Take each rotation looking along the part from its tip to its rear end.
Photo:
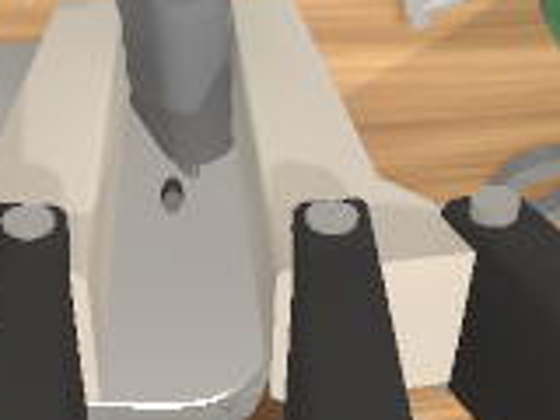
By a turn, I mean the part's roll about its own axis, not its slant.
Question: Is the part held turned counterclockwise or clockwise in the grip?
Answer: clockwise
